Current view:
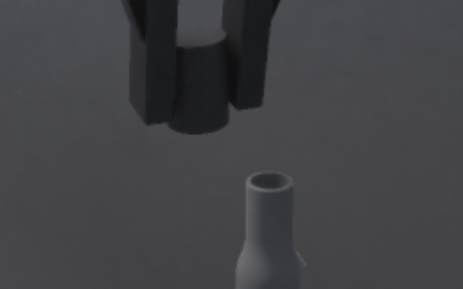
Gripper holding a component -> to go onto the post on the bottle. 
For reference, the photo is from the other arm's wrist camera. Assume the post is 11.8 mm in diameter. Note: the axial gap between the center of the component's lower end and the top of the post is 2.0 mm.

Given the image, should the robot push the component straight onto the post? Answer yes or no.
No. Swing the component's rear end 3° away from the camera, pivoting on its lower end. Shift the component 1.88 cm right and 3.60 cm towards the camera. Then guide it straight on.
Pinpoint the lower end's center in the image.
[198, 121]
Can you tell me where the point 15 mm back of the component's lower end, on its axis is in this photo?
[195, 72]
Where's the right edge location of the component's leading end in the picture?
[229, 120]
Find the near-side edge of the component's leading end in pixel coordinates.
[197, 134]
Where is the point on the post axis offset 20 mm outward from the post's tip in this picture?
[270, 104]
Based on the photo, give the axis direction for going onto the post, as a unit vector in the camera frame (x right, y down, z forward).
[0.03, 0.91, 0.41]
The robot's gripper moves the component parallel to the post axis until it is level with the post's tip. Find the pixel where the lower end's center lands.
[198, 128]
